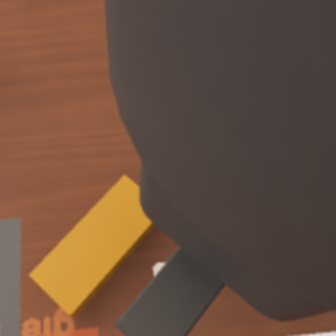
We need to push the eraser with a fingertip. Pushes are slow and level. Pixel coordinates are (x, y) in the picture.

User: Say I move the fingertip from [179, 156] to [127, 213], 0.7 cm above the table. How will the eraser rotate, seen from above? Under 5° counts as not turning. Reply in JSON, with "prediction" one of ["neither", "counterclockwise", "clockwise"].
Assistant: {"prediction": "neither"}
